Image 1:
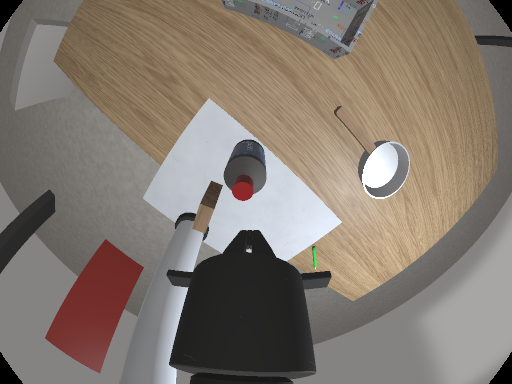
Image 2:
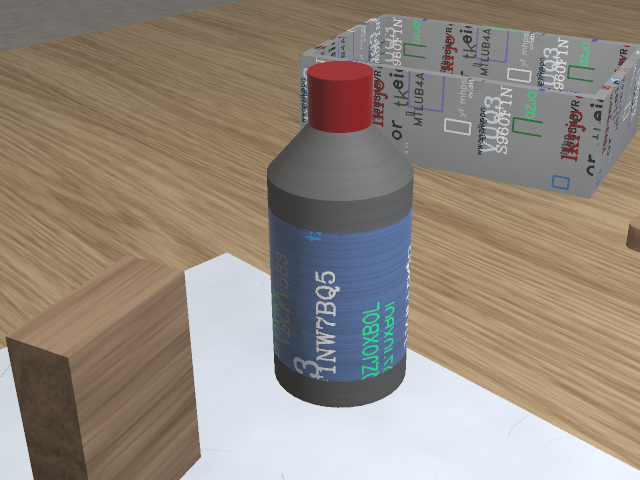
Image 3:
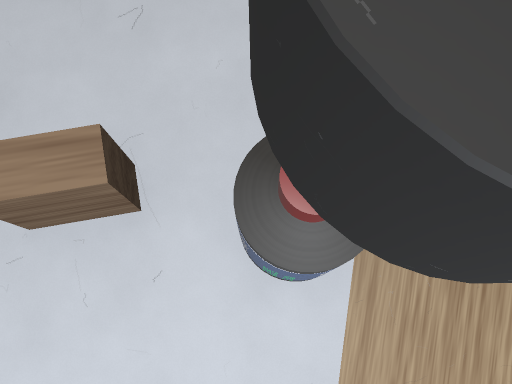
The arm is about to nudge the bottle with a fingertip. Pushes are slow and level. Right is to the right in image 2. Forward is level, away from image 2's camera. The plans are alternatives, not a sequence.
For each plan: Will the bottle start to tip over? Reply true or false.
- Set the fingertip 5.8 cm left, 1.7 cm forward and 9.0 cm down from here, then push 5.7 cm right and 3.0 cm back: true
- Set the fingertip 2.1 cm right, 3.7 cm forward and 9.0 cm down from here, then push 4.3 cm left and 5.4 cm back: true
